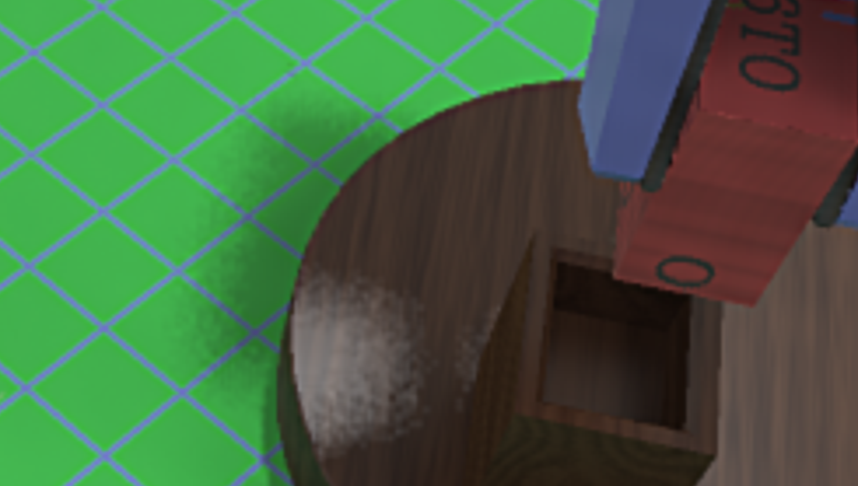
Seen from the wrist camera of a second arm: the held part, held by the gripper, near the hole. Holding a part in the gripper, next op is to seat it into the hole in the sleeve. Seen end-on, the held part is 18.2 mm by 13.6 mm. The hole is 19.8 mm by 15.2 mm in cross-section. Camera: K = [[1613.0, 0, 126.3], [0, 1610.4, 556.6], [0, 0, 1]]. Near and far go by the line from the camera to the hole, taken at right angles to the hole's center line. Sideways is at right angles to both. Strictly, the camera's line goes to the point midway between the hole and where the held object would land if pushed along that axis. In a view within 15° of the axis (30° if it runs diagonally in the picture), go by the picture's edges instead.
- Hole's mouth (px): [622, 337]
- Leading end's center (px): [686, 223]
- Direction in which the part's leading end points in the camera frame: [-0.06, 0.49, 0.87]

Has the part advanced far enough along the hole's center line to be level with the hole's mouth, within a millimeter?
No
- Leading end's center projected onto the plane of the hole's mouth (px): [626, 334]

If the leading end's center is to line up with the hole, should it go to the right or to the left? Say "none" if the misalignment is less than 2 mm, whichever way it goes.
none
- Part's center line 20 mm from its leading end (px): [769, 70]

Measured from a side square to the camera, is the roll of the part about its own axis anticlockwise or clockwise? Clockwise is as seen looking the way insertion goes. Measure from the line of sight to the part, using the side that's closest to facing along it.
Anticlockwise
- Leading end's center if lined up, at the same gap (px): [683, 226]

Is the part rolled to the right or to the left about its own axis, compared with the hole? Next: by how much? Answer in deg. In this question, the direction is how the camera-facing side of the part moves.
0°
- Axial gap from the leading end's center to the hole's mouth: 18.0 mm
